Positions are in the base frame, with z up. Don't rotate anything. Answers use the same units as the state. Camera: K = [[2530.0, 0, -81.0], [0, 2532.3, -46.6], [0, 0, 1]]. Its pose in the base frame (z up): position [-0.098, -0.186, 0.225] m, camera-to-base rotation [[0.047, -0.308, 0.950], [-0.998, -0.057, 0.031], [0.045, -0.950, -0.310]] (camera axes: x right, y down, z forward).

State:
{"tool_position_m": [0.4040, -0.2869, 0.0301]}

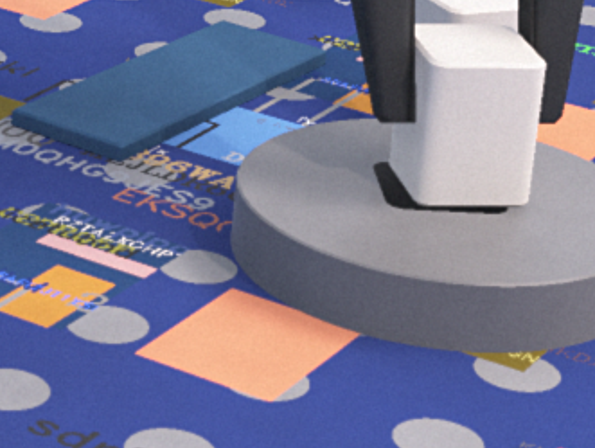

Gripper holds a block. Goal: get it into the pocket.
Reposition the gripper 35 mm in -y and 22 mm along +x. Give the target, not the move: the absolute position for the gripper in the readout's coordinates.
[0.4260, -0.3219, 0.0301]
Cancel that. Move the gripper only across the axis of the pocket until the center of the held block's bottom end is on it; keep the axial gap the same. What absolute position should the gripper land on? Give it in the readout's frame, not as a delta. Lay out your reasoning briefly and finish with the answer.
Now at [0.4040, -0.2869, 0.0301]
Move by [-0.0014, 0.0040, 0.0000]
x: 0.4040 - 0.0014 = 0.4026
y: -0.2869 + 0.0040 = -0.2829
z: 0.0301 + 0.0000 = 0.0301
Final answer: [0.4026, -0.2829, 0.0301]
